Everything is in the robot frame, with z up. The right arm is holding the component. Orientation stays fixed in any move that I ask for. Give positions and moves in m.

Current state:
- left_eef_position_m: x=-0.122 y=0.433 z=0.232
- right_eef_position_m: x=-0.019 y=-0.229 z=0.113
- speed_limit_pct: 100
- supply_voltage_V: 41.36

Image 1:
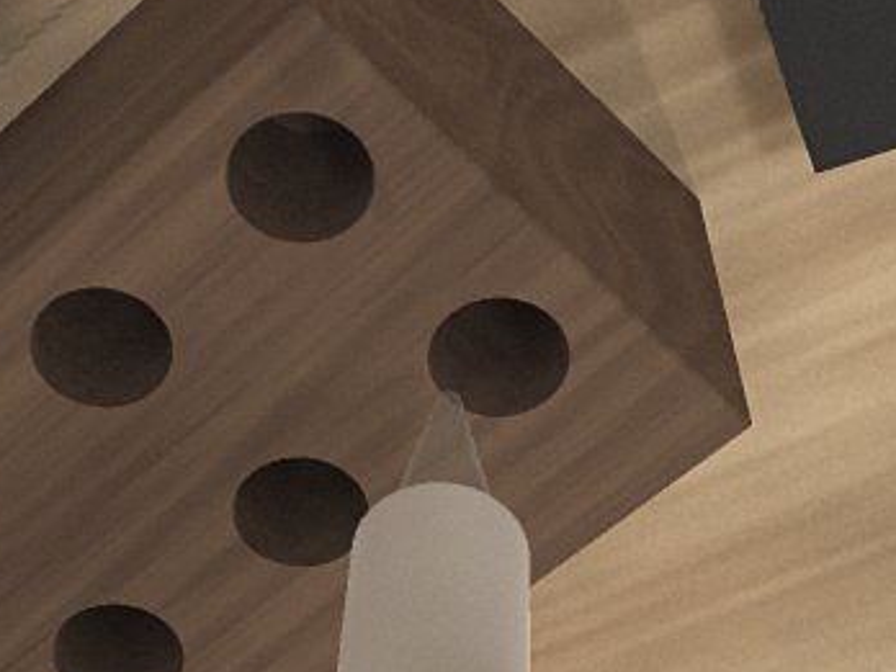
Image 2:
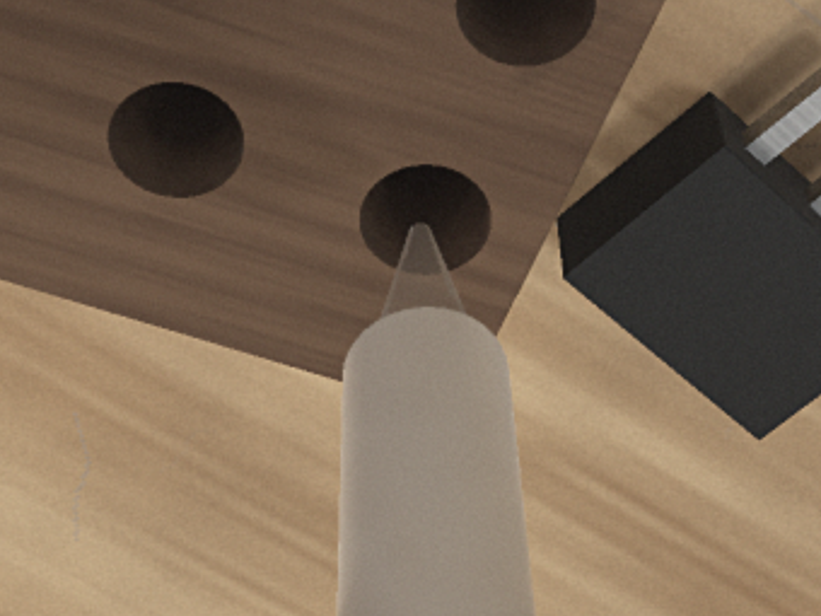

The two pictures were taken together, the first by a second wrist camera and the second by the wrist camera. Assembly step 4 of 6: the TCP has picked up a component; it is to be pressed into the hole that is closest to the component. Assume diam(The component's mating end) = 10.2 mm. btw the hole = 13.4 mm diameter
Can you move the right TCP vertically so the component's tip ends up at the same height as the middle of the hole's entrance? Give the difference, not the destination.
x=0.000 y=0.000 z=-0.009
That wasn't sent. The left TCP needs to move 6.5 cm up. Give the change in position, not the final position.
x=0.000 y=0.000 z=0.065
